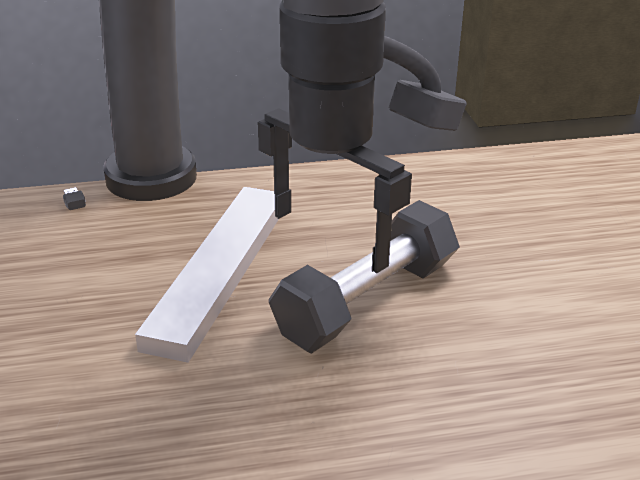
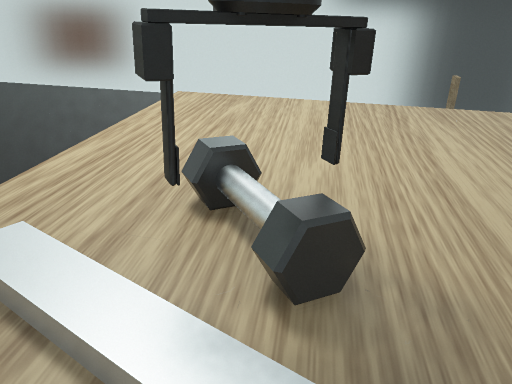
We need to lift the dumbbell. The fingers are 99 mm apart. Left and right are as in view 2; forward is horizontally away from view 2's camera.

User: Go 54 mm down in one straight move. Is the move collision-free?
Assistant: Yes.
